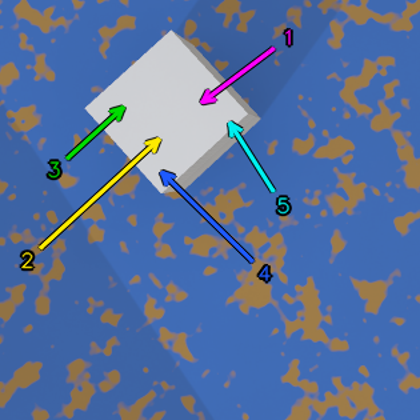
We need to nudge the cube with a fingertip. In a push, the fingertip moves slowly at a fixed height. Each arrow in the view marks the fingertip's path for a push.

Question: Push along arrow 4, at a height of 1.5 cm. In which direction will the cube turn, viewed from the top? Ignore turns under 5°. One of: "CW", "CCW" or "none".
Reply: CW
